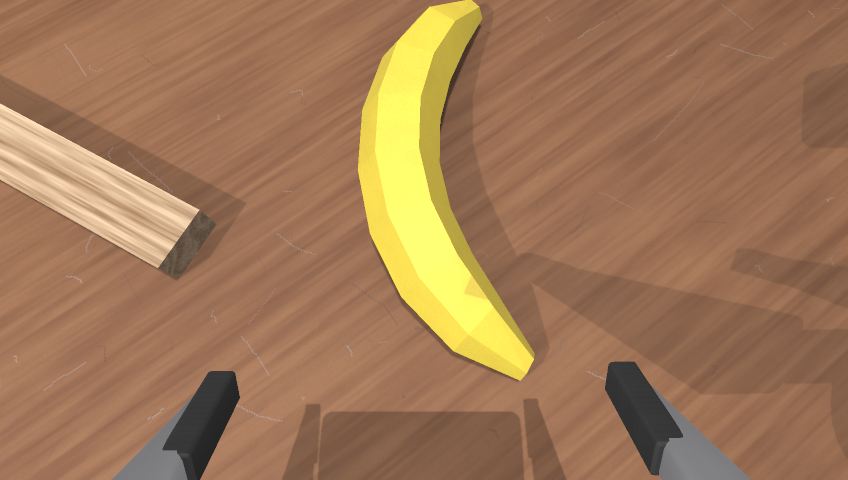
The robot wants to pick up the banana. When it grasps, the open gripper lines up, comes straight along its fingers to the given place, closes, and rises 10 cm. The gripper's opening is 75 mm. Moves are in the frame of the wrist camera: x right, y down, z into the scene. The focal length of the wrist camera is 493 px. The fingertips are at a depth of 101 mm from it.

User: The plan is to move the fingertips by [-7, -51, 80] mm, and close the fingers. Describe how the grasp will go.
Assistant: The fingers miss it, and close on air.

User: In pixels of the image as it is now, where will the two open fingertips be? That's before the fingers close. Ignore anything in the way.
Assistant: [302, 180] and [507, 176]

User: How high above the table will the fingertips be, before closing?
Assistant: 35 mm

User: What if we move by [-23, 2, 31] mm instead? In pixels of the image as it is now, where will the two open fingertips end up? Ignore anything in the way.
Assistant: [196, 357] and [477, 350]

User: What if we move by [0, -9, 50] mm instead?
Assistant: [300, 308] and [545, 302]

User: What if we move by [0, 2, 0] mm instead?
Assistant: [238, 392] and [605, 384]

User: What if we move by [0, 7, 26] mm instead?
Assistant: [275, 380] and [566, 373]
